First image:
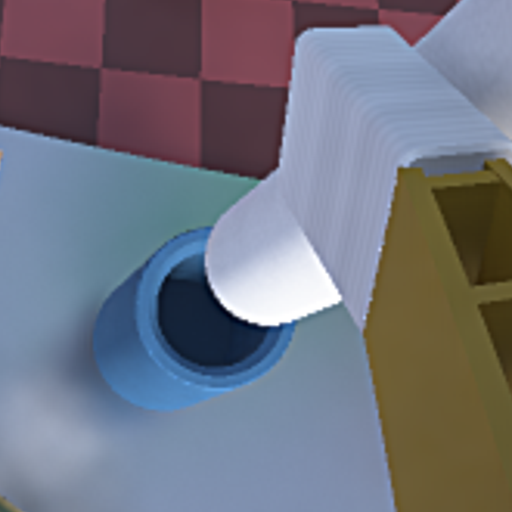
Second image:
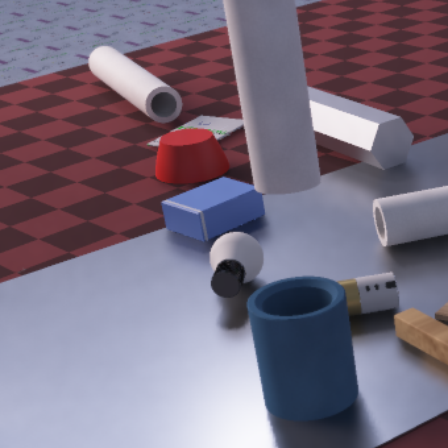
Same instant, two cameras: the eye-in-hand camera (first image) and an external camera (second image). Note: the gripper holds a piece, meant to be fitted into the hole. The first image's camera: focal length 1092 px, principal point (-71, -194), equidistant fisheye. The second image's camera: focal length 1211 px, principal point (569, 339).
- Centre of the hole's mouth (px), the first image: (218, 306)
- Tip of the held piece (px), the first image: (269, 259)
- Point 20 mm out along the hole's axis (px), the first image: (253, 284)
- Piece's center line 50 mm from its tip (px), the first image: (394, 182)
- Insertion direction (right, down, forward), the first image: [-0.07, 0.60, 0.80]
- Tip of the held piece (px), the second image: (288, 184)
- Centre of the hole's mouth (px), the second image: (296, 296)
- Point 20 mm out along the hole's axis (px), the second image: (287, 242)
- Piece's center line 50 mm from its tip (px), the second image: (263, 26)
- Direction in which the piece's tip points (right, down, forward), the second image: [0.06, 0.91, 0.41]
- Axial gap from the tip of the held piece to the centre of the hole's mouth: 38.8 mm
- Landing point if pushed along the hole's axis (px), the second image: (304, 292)
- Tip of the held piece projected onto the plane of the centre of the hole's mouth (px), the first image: (198, 307)

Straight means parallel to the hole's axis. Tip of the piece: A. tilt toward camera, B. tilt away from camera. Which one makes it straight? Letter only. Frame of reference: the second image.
B

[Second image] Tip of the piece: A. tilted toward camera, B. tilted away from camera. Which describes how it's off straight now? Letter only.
A

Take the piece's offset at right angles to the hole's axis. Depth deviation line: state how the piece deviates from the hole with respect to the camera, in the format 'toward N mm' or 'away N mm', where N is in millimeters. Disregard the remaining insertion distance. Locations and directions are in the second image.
away 2.5 mm

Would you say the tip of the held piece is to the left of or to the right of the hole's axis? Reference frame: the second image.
Right

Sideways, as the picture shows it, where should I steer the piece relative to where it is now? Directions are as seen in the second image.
Further left

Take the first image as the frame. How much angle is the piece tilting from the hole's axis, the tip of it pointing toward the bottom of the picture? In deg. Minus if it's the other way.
-3.8

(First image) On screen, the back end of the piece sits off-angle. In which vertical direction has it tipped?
Down
